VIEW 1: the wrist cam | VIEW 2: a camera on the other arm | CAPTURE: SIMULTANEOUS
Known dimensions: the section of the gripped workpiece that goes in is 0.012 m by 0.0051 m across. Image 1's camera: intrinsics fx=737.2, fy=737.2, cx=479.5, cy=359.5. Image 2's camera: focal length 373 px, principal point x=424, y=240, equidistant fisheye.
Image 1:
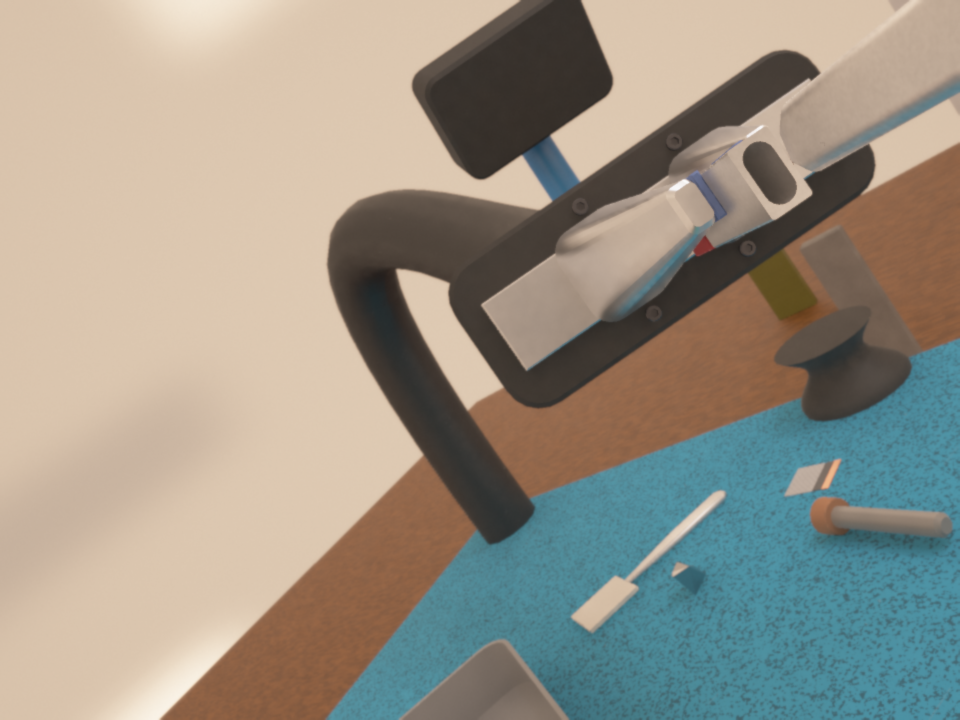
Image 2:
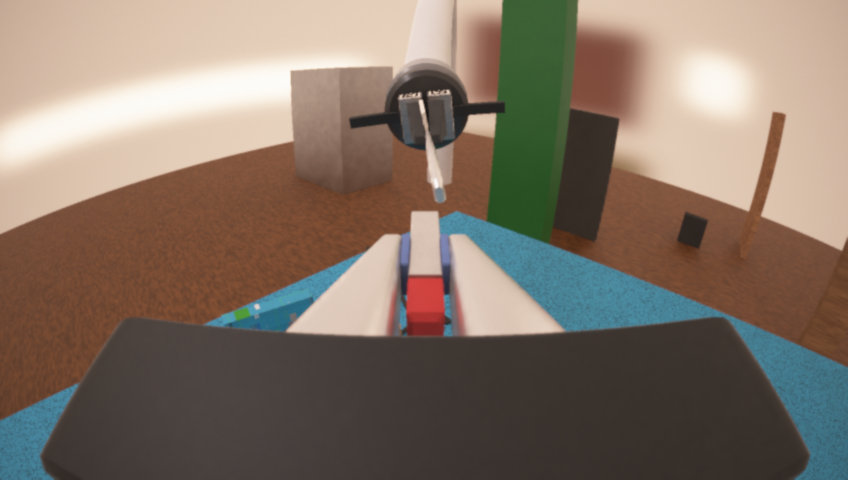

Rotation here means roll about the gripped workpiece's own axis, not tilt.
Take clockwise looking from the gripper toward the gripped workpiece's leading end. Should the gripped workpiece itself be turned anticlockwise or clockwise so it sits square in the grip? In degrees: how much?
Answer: 5° anticlockwise
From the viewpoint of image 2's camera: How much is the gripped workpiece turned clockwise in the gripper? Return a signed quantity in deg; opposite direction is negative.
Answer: -5
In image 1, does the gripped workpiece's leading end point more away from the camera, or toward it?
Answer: Away
